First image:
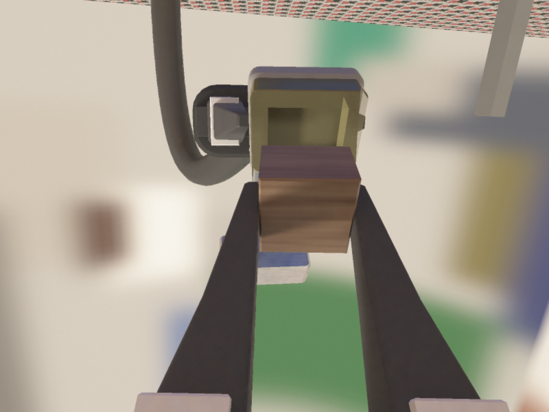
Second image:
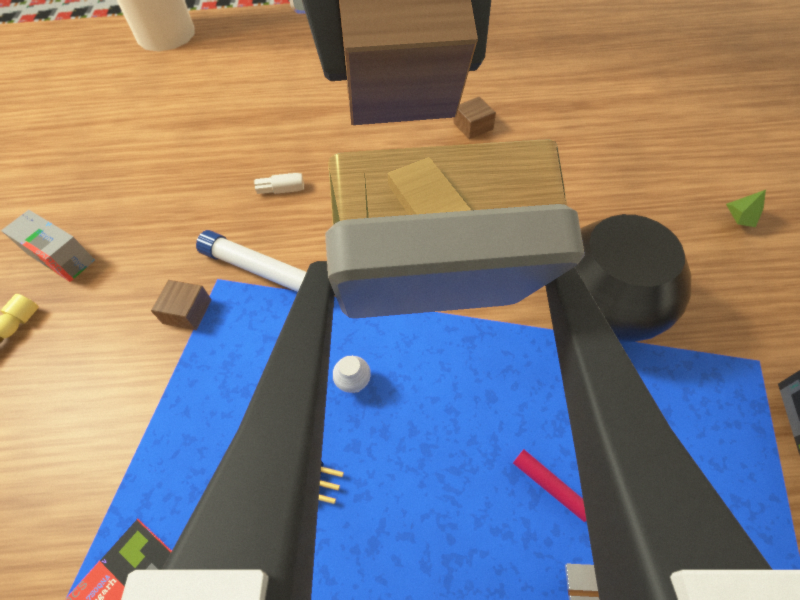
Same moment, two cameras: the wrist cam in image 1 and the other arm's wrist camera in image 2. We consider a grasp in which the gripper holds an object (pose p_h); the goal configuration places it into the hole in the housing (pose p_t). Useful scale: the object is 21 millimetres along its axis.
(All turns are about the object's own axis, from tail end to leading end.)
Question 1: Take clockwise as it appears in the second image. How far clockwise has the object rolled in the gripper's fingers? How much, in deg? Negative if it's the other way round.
0
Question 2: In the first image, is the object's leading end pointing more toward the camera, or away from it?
away
